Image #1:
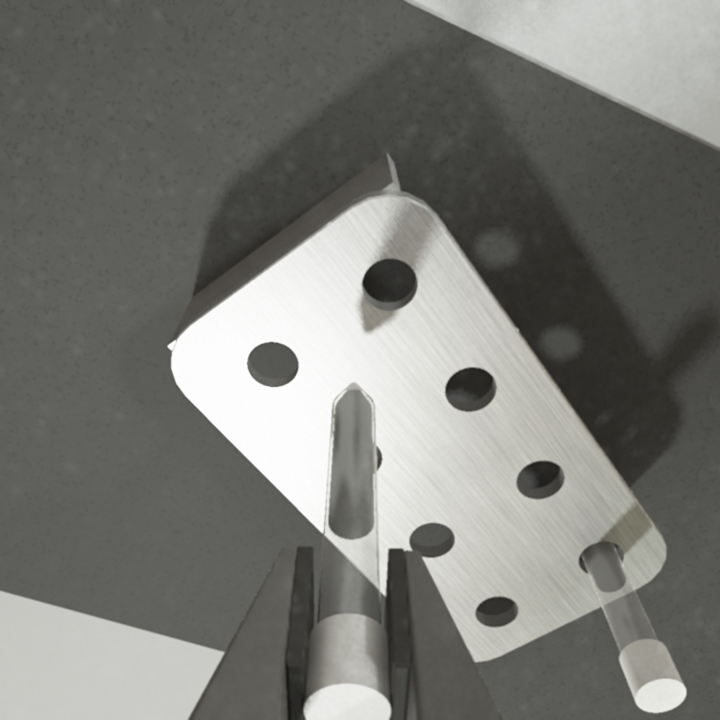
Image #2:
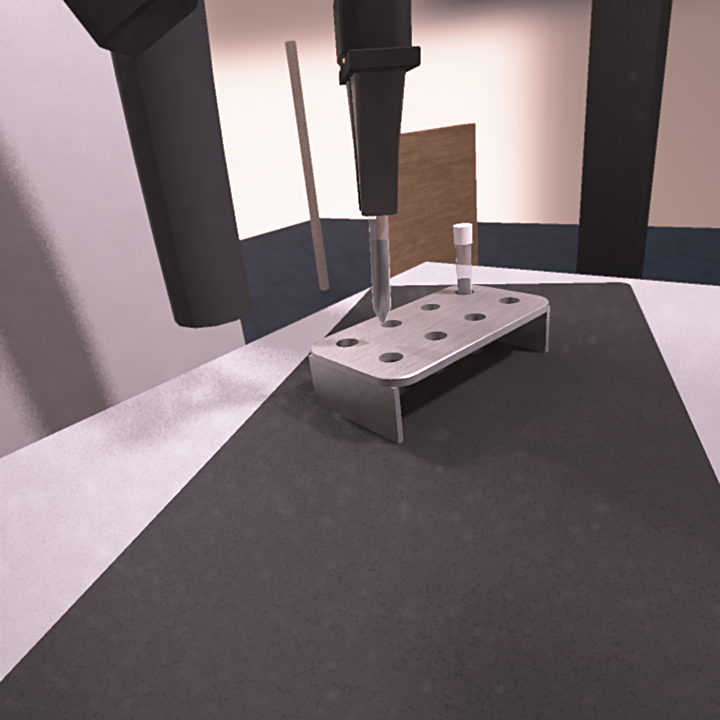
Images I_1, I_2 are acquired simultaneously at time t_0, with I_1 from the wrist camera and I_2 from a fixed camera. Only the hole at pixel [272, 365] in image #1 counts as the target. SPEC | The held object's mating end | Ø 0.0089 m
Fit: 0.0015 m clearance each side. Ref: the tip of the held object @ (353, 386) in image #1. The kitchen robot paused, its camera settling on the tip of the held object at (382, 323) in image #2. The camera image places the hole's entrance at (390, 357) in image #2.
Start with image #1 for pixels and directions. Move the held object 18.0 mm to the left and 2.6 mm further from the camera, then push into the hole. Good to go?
No. Swing the held object's tail end 3° nearer to the camera, pivoting on its leading end. Then make that move, and push it straight in.
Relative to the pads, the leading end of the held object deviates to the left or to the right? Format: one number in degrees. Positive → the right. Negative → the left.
0
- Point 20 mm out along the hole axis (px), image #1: (263, 412)
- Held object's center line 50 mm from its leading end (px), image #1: (350, 564)
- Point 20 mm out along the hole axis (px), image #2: (387, 317)
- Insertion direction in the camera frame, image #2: [0.11, 0.91, 0.40]
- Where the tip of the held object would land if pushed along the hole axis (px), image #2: (384, 343)
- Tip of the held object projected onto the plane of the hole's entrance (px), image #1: (353, 362)
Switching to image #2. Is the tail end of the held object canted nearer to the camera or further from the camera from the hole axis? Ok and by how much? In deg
Nearer, 1°
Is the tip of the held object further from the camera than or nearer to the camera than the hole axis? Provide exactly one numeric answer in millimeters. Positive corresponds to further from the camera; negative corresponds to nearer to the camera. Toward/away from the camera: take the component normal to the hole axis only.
18.0
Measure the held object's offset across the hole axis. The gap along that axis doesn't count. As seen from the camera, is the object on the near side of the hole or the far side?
far
